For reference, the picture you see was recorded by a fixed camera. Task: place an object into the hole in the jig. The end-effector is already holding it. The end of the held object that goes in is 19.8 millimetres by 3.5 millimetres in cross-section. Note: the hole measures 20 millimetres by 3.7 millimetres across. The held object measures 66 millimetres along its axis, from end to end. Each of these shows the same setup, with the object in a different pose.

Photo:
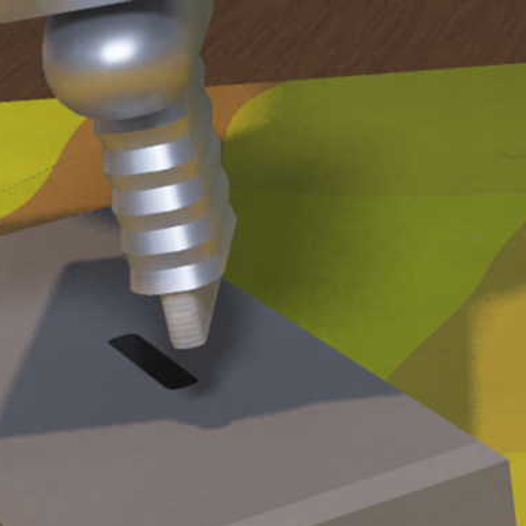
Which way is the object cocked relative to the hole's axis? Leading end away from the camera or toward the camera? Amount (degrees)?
away, 1.0 degrees
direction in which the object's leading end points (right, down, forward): [0.20, 0.90, 0.39]

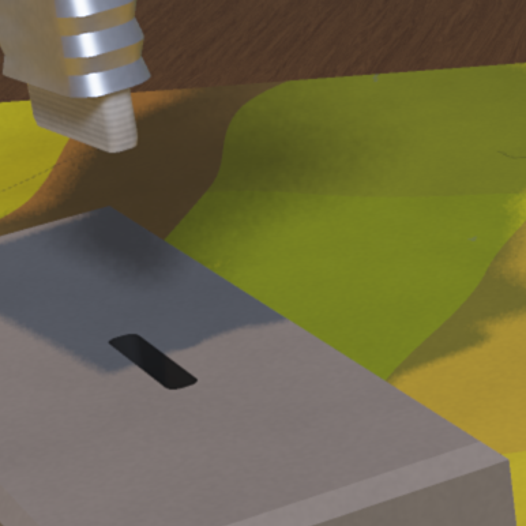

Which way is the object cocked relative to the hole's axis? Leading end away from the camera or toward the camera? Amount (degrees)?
0.0 degrees
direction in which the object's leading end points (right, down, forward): [0.16, 0.91, 0.38]

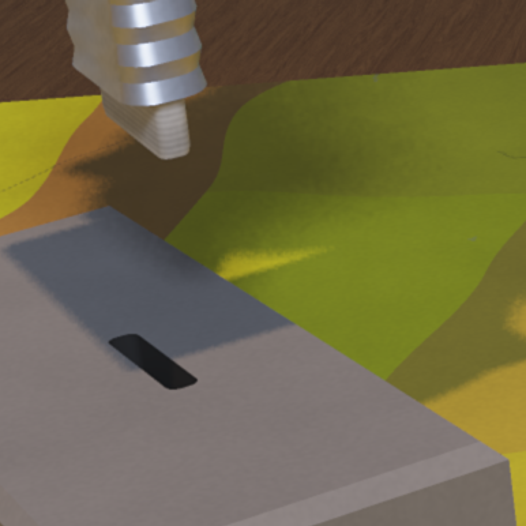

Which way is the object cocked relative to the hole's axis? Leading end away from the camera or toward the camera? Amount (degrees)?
away, 3.9 degrees
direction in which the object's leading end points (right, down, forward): [0.13, 0.89, 0.44]

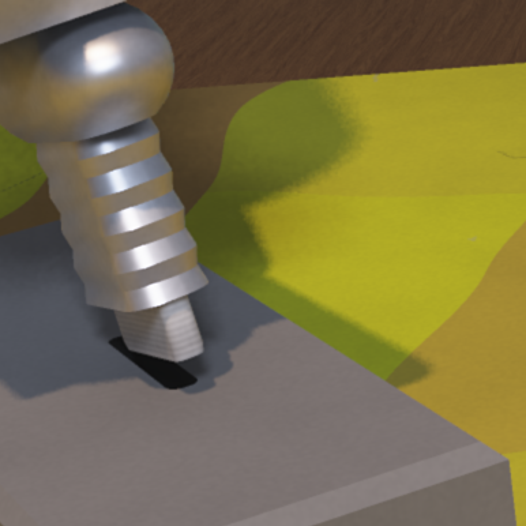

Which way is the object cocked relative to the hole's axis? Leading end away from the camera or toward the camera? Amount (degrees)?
toward, 10.8 degrees
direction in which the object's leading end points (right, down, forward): [0.31, 0.93, 0.20]

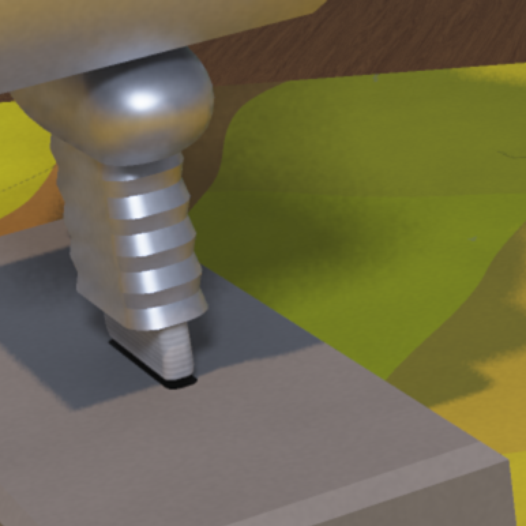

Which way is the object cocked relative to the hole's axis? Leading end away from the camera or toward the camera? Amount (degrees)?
0.0 degrees
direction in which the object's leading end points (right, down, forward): [0.16, 0.91, 0.38]

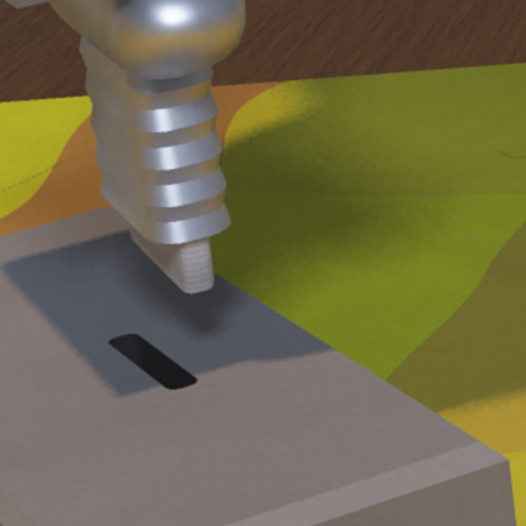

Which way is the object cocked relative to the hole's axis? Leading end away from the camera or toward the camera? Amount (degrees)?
away, 4.6 degrees
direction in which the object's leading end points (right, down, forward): [0.12, 0.89, 0.45]

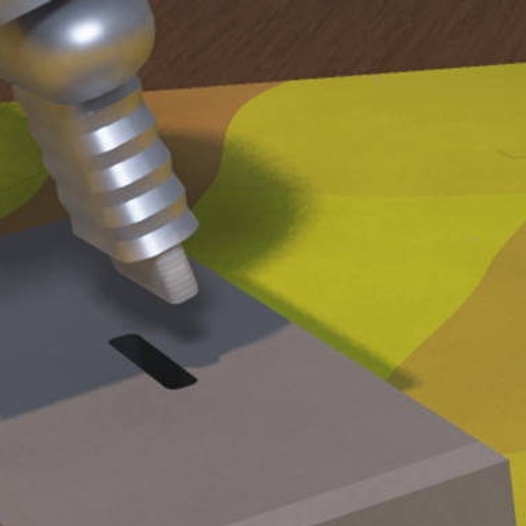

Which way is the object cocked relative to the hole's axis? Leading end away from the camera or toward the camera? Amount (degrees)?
away, 1.5 degrees
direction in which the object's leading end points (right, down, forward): [0.36, 0.84, 0.39]

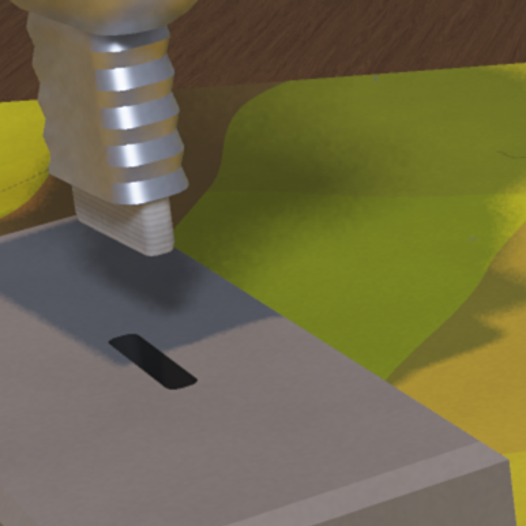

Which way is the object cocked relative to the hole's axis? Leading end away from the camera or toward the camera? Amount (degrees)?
away, 0.2 degrees
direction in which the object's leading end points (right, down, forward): [0.12, 0.92, 0.38]
